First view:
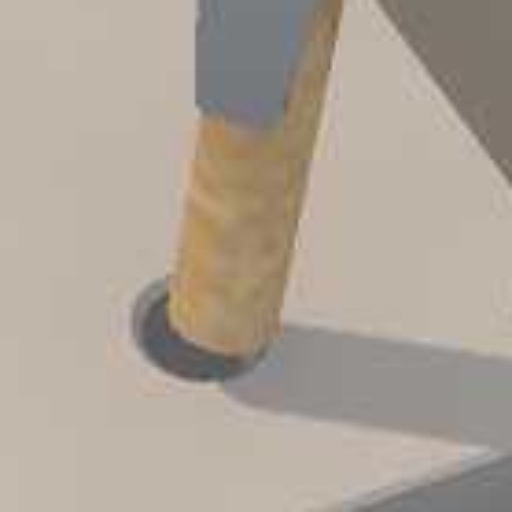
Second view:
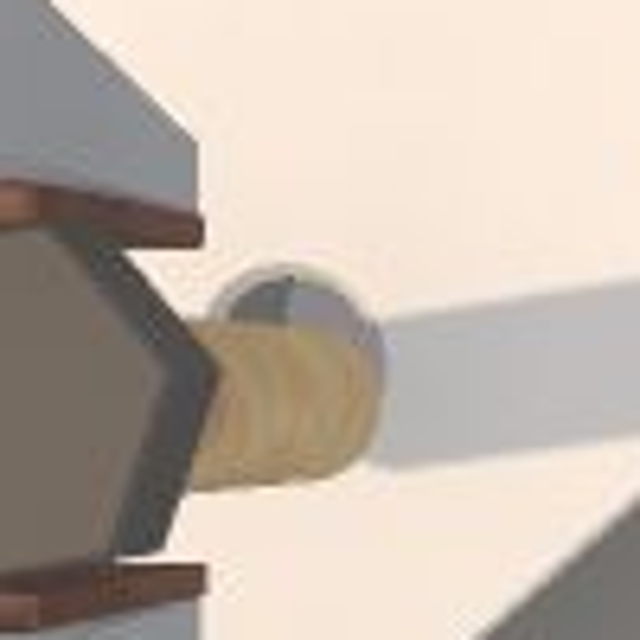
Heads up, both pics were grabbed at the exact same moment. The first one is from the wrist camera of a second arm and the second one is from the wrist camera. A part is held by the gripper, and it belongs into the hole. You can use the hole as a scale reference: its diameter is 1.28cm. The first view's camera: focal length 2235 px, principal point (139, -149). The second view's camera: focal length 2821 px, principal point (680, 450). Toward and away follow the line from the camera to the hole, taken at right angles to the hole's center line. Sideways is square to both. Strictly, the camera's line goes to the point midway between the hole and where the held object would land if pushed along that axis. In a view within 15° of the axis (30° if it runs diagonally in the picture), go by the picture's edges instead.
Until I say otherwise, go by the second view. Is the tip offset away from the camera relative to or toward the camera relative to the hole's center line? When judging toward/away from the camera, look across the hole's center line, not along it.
Toward
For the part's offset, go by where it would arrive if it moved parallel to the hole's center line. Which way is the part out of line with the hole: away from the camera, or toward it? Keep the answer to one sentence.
It is out of line toward the camera.
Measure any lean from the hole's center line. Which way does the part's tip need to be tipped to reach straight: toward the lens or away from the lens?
Toward the lens, by 6.6°.
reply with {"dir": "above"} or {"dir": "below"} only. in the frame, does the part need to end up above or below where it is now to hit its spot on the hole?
{"dir": "above"}
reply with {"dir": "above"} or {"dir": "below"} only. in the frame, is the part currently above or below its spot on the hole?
{"dir": "below"}
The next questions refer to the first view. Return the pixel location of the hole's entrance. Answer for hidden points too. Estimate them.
(201, 325)
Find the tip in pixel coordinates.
(222, 316)
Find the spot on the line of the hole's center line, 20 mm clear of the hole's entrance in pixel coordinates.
(215, 194)
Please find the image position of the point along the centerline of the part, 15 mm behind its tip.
(244, 199)
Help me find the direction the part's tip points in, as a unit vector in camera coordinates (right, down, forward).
[-0.13, 0.87, 0.47]
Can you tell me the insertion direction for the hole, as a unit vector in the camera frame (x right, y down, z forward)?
[-0.05, 0.78, 0.62]
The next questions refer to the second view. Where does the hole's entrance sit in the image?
(290, 361)
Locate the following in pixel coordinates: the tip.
(304, 405)
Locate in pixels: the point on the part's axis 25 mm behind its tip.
(197, 405)
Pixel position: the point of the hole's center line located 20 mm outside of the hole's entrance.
(203, 411)
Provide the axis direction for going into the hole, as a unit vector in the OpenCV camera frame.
[0.17, -0.21, 0.96]
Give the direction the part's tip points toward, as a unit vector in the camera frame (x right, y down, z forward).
[0.15, -0.02, 0.99]
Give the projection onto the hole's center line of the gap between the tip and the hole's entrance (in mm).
5.2
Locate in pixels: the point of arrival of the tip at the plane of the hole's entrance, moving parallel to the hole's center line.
(325, 392)
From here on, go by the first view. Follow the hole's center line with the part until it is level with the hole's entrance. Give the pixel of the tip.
(219, 348)
